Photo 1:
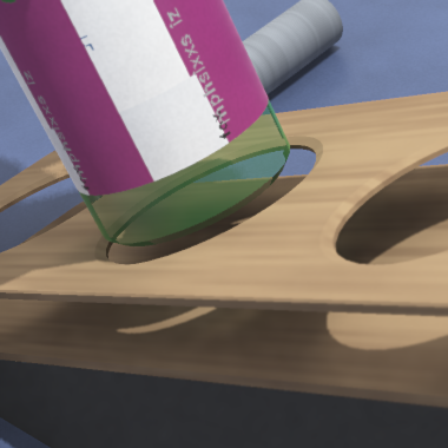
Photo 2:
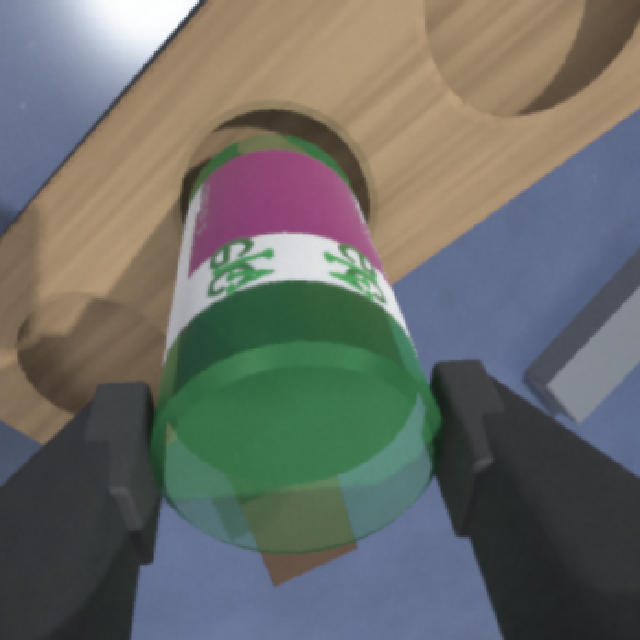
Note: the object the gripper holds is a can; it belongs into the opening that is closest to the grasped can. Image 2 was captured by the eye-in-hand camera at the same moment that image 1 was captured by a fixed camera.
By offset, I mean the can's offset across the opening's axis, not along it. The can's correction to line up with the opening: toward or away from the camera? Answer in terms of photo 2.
Toward

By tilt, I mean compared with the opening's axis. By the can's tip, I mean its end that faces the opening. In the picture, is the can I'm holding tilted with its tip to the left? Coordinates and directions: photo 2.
Yes

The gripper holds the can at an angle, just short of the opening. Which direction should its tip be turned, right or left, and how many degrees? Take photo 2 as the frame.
Right, 2 degrees

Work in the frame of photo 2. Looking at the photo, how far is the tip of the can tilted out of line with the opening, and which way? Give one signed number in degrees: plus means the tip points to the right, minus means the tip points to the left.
-2°
